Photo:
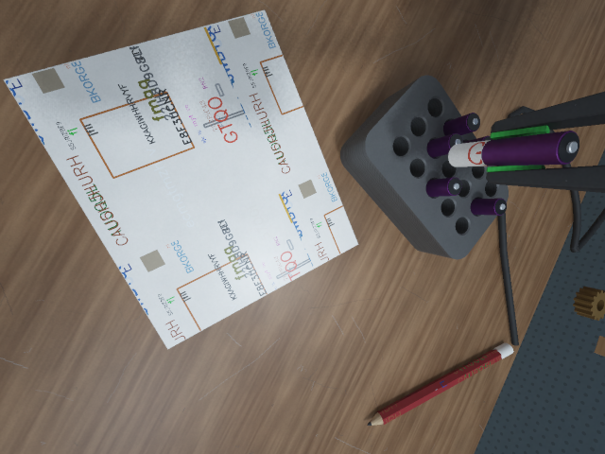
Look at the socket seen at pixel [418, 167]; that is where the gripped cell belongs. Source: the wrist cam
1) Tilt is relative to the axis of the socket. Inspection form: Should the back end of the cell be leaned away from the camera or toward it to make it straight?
The back end should be leaned 2.2° away from the camera.
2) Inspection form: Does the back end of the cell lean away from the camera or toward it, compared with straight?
The back end leans 2.2° toward the camera.
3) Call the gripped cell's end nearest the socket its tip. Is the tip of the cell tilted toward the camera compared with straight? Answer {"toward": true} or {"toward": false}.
{"toward": false}
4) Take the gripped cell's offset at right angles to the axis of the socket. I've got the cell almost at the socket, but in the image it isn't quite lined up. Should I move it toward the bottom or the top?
bottom
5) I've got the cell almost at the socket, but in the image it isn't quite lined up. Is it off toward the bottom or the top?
top
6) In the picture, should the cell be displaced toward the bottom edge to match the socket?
Yes
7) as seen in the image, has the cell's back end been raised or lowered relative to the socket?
it's been lowered.
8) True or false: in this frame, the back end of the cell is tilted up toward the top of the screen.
False
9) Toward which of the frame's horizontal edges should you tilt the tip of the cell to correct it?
Toward the bottom edge
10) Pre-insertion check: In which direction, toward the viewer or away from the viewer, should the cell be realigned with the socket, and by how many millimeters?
Away from the viewer, 7 mm
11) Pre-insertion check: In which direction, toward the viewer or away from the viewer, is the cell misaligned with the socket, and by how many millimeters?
Toward the viewer, 7 mm
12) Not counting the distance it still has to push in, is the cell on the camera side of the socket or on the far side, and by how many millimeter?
On the camera side, 7 mm.
